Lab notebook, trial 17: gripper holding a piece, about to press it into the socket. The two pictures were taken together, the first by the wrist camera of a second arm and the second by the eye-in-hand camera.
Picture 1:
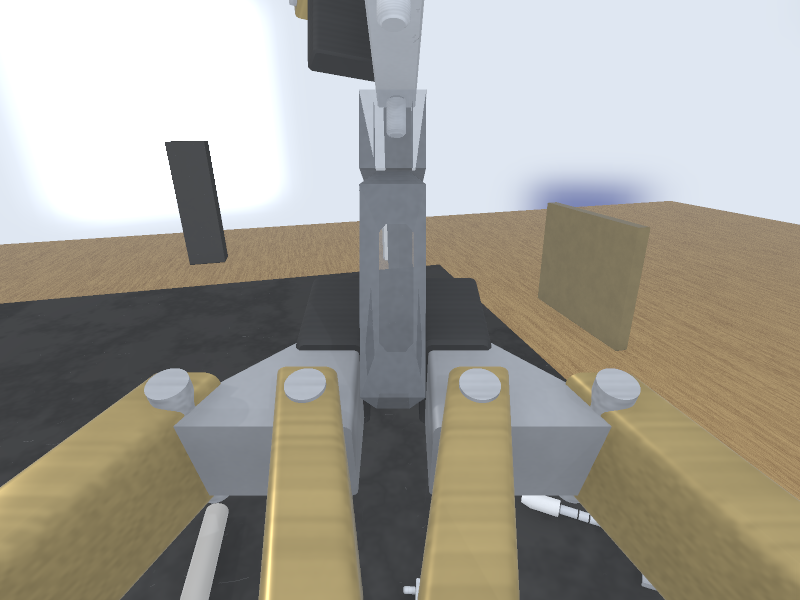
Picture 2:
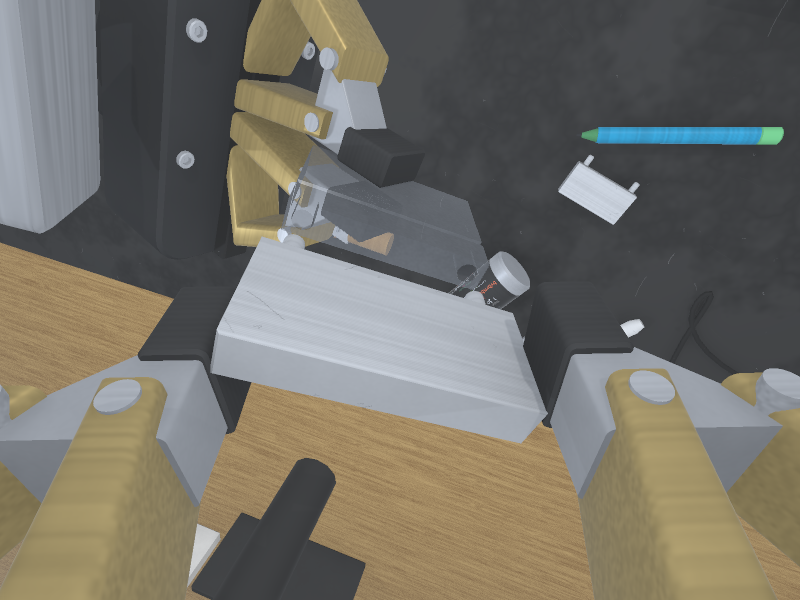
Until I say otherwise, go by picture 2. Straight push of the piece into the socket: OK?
Yes. It's lined up and straight, so slide it straight in.

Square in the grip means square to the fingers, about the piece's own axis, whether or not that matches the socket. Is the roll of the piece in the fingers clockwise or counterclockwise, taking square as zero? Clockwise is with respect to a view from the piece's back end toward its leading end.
clockwise
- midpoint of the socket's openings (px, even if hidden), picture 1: [394, 151]
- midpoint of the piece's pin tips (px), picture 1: [395, 95]
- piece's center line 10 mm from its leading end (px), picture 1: [395, 31]
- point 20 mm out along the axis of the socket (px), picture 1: [394, 25]
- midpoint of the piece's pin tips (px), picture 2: [388, 271]
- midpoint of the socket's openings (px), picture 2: [388, 247]
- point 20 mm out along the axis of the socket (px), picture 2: [388, 304]
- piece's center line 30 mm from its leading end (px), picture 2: [388, 385]
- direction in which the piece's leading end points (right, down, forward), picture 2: [-0.02, -0.60, 0.80]
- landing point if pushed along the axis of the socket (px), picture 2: [388, 248]
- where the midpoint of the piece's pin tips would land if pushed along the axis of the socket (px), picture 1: [395, 151]
